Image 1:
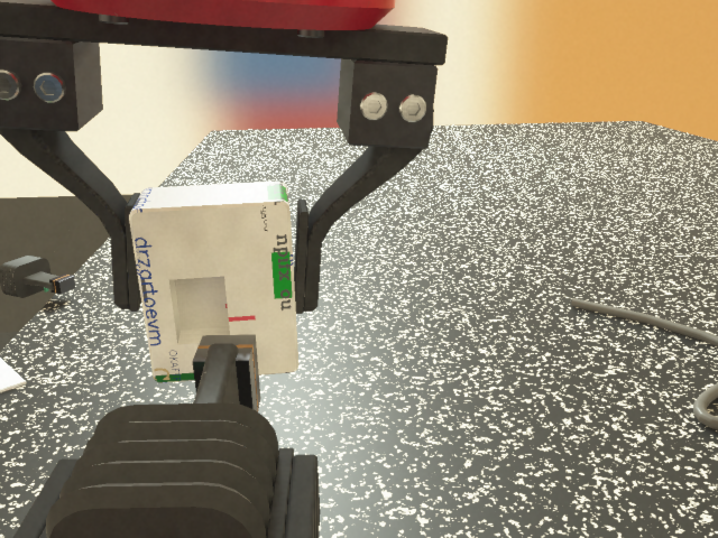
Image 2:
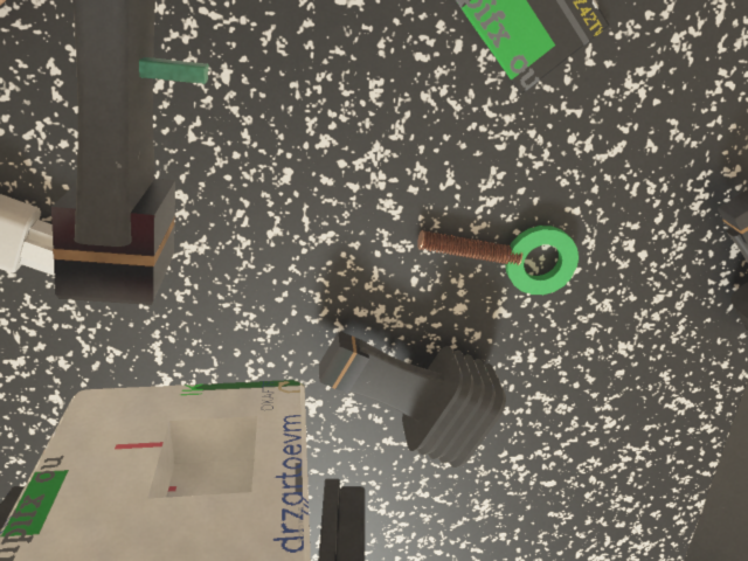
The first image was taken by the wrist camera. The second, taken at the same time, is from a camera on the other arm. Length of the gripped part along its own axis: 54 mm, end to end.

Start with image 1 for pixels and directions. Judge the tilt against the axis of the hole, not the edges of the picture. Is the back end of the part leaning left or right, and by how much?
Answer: Left, 7°
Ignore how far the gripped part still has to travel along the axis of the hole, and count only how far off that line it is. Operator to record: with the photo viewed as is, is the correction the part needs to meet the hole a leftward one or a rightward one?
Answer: Leftward
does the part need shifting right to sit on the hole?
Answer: no
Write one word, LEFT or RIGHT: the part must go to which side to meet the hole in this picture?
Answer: LEFT
